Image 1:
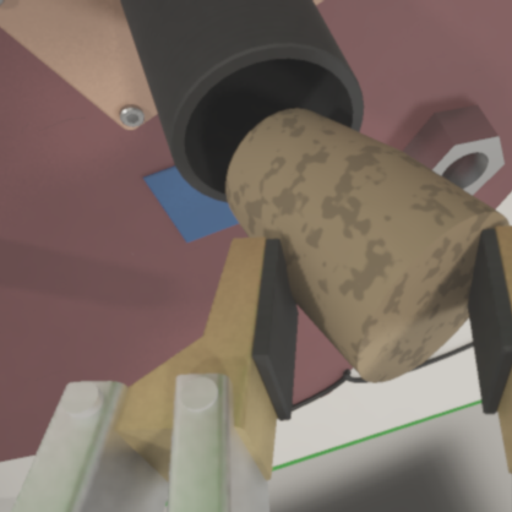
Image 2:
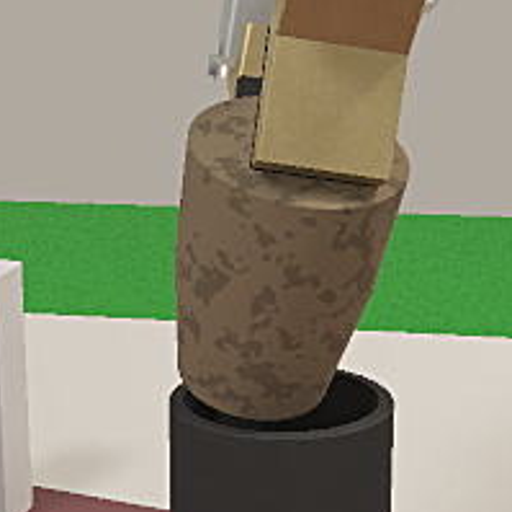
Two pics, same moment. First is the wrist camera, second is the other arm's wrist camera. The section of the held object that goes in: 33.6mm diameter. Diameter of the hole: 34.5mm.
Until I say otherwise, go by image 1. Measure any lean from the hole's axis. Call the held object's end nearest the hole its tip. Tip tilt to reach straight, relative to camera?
4.8° toward the camera.
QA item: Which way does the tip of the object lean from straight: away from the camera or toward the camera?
The tip leans 4.8° away from the camera.
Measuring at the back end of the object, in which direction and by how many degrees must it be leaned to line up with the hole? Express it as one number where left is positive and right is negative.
+19.9°
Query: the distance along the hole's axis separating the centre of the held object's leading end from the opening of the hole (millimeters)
4.8 mm
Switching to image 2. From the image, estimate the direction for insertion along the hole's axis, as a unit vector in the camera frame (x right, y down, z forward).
[0.03, 0.95, 0.31]
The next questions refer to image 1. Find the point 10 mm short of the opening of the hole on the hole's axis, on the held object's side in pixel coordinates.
(288, 173)
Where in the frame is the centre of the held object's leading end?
(282, 172)
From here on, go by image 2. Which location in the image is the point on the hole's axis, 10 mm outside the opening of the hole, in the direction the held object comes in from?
(281, 343)
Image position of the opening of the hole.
(280, 397)
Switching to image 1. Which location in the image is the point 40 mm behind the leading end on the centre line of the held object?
(418, 288)
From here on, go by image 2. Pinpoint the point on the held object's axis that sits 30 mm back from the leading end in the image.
(282, 227)
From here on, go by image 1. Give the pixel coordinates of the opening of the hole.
(272, 137)
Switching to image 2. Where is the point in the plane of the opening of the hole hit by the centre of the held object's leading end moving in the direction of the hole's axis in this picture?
(251, 397)
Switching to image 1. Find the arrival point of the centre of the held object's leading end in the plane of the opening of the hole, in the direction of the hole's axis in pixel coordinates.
(275, 155)
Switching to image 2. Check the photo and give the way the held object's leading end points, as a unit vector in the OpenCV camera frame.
[-0.11, 0.79, 0.60]
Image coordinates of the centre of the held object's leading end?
(252, 372)
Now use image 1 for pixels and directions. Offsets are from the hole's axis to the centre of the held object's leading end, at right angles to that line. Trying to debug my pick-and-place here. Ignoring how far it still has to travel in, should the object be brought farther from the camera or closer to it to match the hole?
Closer
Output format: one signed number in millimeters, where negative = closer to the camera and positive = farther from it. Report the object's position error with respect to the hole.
4.9
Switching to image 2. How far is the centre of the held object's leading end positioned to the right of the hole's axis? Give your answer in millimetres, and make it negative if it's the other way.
-5.0
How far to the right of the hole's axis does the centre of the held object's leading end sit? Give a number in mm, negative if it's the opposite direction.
-5.0
